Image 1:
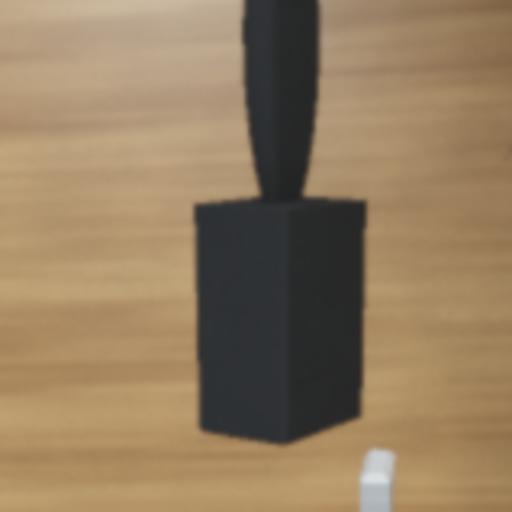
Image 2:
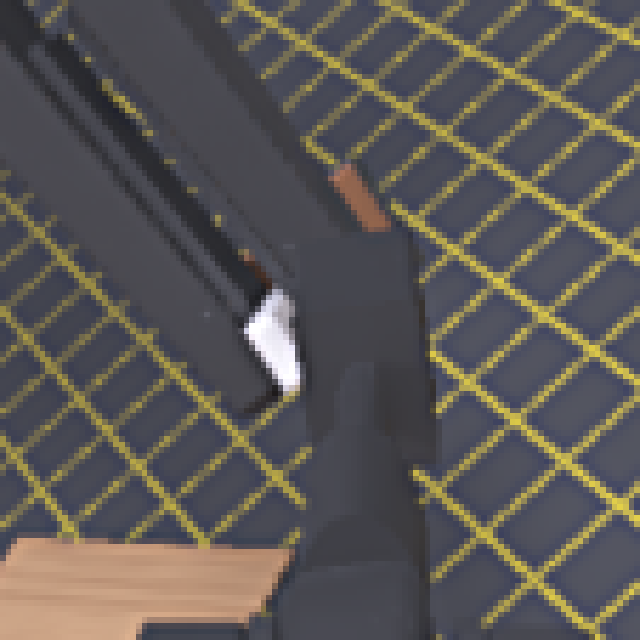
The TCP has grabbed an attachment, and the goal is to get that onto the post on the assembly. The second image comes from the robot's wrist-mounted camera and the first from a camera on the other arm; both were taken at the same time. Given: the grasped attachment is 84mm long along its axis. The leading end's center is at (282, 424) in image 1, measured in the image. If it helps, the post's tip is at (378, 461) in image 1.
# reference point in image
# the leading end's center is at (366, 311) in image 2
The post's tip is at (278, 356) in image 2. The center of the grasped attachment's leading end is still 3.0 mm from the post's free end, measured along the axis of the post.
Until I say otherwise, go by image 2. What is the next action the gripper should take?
Swing the attachment's rear end 5° left and 7° up in the image, pivoting on its leading end. Turn it 26° counterclockwise, as seen from its rear end. Move the attachment 7.9 mm left and 4.7 mm down in the image. Then push it straight on.
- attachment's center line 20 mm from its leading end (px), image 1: (282, 205)
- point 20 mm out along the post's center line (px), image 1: (383, 251)
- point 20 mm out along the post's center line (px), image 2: (246, 408)
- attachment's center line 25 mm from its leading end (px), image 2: (365, 412)
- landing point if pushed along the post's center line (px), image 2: (369, 304)
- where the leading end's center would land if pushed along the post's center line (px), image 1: (282, 453)

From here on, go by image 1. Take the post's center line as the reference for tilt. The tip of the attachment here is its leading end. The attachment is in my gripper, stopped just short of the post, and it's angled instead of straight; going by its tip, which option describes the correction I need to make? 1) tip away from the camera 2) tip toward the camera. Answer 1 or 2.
1

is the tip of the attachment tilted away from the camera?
no

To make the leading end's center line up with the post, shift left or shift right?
right

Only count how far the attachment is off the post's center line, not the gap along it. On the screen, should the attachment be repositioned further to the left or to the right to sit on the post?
It should be repositioned further to the right.
